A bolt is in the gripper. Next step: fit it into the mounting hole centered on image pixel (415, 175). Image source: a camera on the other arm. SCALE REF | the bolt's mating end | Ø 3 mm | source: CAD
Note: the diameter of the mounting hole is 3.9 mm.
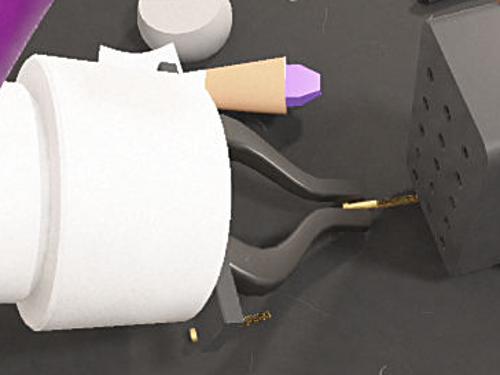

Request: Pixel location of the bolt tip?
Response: (417, 198)
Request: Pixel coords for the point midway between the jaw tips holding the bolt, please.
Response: (364, 206)
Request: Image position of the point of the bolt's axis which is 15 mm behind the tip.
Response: (375, 204)
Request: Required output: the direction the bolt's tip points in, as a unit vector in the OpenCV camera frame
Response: [0.99, -0.14, 0.02]
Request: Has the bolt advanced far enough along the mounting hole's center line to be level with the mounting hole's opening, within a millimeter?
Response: yes
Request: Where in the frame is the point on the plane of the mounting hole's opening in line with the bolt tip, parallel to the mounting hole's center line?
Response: (418, 198)
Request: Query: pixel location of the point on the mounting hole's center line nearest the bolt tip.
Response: (414, 175)
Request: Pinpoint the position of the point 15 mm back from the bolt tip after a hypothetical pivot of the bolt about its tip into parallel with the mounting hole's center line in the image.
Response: (377, 209)
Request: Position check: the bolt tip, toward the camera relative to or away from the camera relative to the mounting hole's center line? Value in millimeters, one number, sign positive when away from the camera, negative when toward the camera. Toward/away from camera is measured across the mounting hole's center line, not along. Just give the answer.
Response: 4.2
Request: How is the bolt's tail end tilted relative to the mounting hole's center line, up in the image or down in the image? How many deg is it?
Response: 7° up
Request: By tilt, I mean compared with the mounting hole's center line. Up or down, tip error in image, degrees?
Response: Down 7°
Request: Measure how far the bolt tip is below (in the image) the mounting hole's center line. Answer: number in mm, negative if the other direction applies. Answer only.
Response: 7.9
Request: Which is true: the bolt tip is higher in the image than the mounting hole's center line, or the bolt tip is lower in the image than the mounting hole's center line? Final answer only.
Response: lower
